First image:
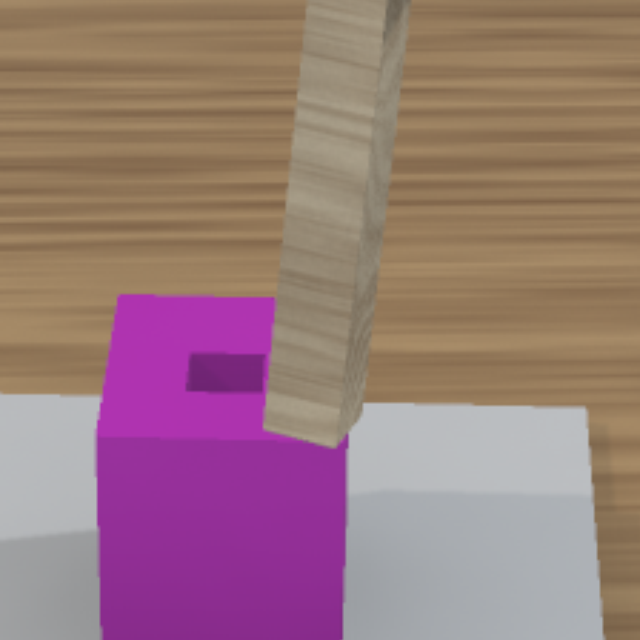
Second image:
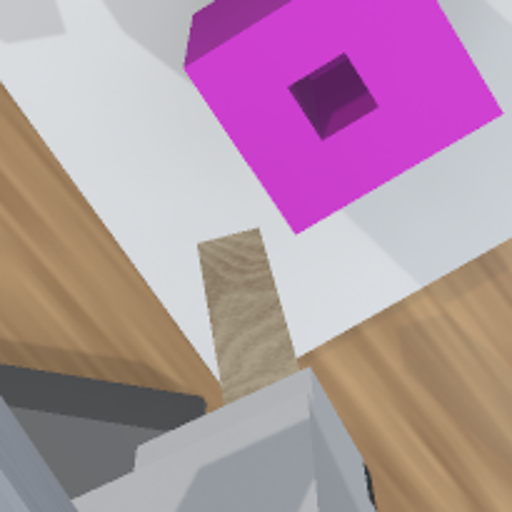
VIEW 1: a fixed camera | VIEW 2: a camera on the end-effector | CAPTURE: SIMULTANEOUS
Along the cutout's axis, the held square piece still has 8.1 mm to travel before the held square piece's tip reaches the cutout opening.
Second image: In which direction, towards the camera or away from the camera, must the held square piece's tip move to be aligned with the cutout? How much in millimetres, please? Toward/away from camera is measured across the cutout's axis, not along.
23 mm towards
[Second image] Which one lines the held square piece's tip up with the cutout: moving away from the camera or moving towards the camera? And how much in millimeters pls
23 mm towards
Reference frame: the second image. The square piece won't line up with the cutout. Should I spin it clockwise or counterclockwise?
Spin it 19.0° counterclockwise.
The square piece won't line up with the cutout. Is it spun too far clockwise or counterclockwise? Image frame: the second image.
It's spun 19.0° too far clockwise.
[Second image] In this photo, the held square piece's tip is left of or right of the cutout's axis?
Left
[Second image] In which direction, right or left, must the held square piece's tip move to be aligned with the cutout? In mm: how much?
18 mm right
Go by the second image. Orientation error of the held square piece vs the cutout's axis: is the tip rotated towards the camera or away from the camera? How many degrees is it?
2.6° towards
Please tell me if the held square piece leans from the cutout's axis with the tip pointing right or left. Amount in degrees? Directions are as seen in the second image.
5.7° left
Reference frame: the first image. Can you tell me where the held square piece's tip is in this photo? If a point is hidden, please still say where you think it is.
(312, 425)
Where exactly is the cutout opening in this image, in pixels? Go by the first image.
(225, 372)
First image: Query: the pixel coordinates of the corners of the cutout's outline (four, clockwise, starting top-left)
(190, 352), (265, 354), (262, 393), (185, 391)
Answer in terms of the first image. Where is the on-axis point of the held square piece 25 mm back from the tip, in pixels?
(331, 252)
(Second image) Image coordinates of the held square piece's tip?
(235, 262)
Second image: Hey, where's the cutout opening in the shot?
(333, 97)
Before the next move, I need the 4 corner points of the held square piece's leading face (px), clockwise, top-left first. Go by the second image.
(199, 244), (256, 229), (269, 280), (213, 294)
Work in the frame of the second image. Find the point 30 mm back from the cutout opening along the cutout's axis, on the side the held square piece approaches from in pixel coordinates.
(347, 156)
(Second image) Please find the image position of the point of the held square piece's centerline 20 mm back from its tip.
(248, 320)
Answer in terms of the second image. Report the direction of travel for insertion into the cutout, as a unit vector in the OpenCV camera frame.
[0.00, -0.35, 0.94]
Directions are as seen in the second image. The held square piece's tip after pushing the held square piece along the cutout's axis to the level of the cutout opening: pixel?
(235, 243)
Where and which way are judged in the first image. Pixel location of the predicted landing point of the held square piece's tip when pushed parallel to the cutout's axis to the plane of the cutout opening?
(311, 477)
